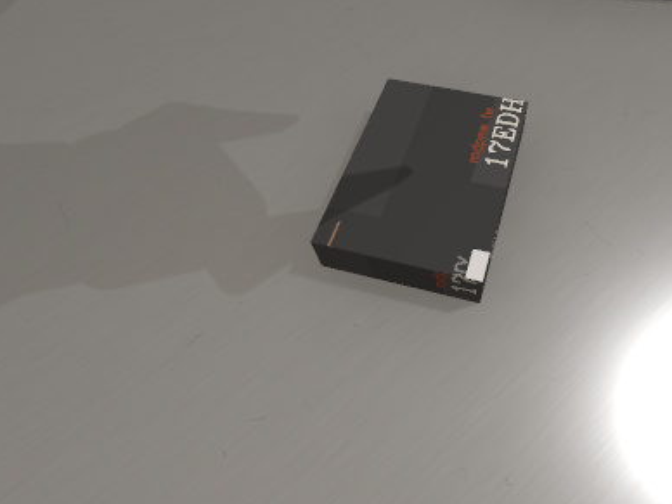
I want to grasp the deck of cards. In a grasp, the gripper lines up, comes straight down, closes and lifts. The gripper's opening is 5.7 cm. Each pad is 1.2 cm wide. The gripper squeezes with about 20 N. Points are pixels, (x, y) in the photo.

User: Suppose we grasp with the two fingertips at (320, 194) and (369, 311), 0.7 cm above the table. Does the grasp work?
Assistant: No
